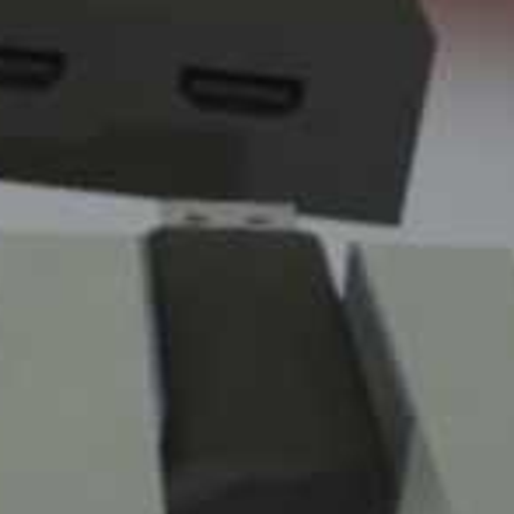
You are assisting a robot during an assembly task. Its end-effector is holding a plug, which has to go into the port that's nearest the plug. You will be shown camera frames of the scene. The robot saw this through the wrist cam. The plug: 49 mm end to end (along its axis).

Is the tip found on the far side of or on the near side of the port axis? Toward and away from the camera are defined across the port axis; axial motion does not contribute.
far side
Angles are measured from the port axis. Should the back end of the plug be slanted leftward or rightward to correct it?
It should be slanted leftward.
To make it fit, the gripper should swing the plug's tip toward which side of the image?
Right
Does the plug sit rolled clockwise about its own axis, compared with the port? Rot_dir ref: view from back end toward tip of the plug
no
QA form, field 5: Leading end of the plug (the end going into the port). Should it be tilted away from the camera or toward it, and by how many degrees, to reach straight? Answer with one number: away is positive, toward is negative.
2.9°
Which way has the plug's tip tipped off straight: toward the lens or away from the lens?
Toward the lens, by 2.9°.
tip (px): (222, 221)
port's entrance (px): (240, 93)
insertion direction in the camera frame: [0.09, -0.42, 0.90]
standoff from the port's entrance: 28 mm
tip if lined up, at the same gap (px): (246, 183)
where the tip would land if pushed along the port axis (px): (220, 126)
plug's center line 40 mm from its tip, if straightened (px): (228, 419)
